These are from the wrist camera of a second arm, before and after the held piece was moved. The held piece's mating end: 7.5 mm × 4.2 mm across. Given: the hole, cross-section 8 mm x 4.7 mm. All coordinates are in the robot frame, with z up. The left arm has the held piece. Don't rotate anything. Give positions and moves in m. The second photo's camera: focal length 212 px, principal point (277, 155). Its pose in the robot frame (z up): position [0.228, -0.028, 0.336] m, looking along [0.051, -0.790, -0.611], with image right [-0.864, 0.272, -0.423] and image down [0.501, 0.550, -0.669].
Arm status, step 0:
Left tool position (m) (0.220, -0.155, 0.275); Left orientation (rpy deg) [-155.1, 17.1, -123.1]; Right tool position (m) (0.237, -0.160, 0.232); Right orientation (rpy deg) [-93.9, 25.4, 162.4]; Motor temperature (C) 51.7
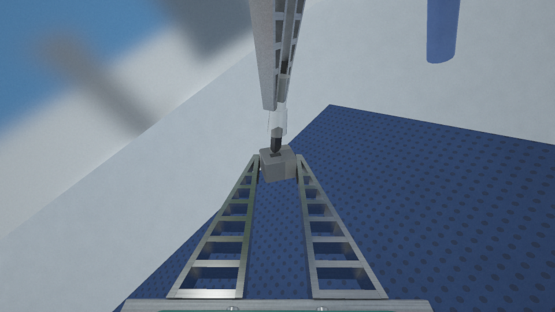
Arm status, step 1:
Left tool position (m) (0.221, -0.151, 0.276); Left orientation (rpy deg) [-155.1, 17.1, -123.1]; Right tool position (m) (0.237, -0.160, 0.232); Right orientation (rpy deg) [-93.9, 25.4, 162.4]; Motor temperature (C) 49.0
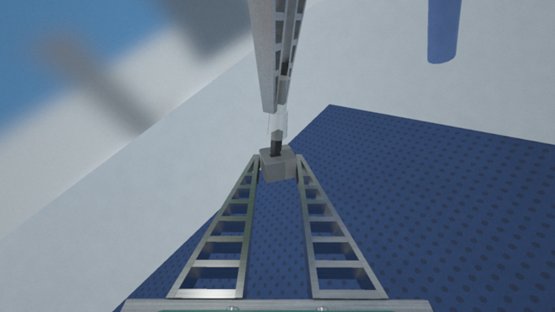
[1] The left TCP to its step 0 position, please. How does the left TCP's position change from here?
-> (-0.001, -0.004, -0.001)

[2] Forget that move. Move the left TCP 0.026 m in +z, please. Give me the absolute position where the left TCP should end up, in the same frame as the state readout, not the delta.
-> (0.221, -0.151, 0.302)
